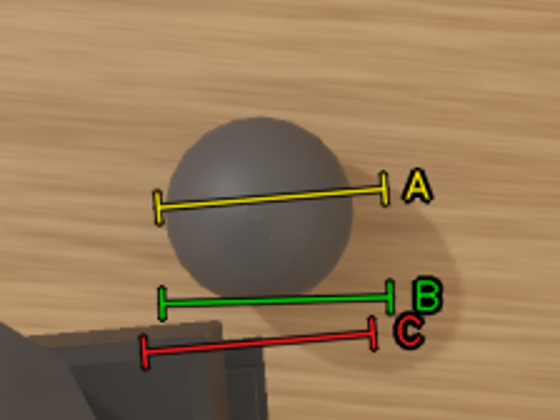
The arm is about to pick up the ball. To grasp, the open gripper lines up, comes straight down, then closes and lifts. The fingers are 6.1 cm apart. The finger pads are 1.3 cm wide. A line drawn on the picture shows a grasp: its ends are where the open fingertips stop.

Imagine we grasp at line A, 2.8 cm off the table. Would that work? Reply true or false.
true
